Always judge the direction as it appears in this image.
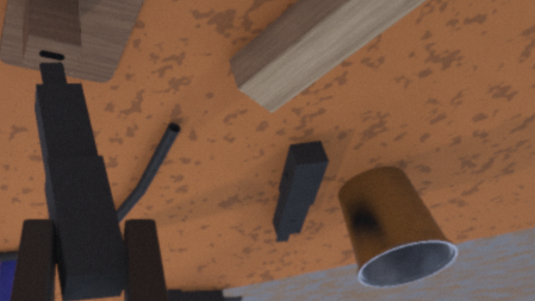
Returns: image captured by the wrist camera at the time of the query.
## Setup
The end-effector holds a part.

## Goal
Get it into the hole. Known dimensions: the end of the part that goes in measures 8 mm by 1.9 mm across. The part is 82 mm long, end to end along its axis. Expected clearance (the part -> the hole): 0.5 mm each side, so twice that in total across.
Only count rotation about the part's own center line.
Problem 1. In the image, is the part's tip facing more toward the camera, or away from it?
Away

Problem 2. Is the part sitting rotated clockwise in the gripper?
Yes
